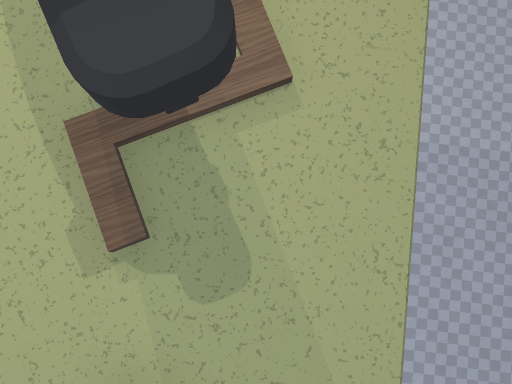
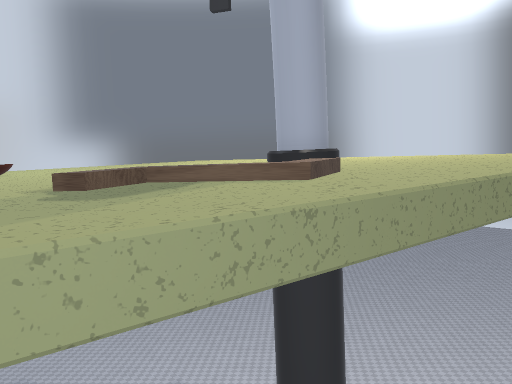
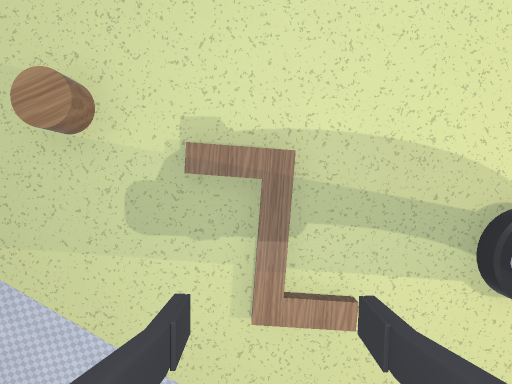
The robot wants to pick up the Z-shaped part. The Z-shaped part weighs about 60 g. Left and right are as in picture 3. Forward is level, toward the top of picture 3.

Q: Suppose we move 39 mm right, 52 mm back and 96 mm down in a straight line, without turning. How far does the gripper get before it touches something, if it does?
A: All the way
